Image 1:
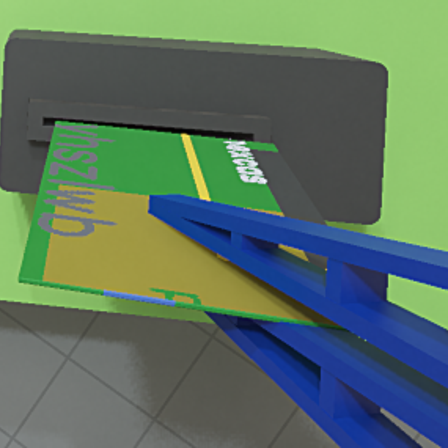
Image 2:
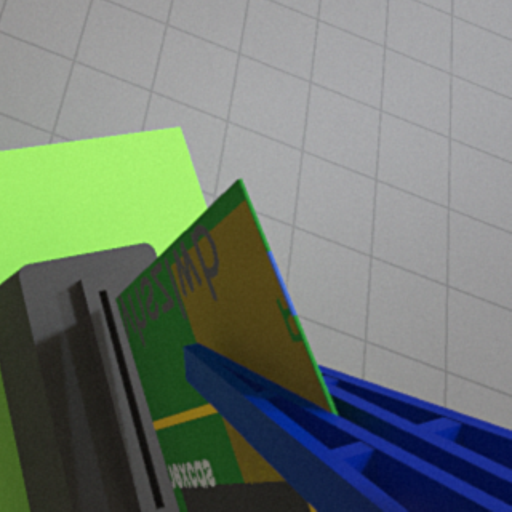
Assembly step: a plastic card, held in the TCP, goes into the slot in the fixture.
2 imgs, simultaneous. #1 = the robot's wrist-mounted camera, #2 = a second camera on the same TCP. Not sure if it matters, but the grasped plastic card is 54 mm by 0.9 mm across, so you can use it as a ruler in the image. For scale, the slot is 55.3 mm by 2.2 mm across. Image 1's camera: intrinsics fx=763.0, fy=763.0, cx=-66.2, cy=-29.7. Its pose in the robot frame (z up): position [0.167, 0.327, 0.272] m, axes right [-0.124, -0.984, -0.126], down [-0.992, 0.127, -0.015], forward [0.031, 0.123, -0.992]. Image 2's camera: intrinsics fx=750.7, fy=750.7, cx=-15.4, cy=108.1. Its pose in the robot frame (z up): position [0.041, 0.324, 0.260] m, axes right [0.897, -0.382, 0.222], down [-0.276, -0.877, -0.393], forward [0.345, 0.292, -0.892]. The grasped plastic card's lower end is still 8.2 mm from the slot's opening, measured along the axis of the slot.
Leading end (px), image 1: (161, 133)
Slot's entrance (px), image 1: (146, 129)
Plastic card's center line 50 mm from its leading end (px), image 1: (178, 211)
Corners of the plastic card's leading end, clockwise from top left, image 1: (61, 121), (267, 143), (267, 146), (61, 124)
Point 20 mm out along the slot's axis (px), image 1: (159, 145)
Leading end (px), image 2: (148, 402)
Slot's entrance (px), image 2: (130, 394)
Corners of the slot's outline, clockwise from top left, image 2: (98, 292), (106, 290), (164, 506), (156, 508)
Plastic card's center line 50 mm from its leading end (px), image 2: (219, 372)
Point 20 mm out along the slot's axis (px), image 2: (162, 389)
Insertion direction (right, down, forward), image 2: [-0.22, 0.39, 0.89]
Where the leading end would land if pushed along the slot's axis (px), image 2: (135, 403)
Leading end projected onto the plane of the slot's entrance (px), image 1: (156, 127)
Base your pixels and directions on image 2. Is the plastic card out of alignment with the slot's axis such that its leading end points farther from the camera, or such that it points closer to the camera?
Farther
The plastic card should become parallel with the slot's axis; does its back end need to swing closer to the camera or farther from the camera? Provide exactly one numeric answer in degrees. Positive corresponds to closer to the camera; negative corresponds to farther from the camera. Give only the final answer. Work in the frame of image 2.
-7
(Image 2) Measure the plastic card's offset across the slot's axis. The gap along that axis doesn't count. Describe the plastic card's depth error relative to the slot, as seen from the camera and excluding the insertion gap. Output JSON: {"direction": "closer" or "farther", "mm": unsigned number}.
{"direction": "farther", "mm": 1}
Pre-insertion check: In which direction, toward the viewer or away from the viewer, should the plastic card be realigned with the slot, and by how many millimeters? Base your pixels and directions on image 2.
Toward the viewer, 1 mm
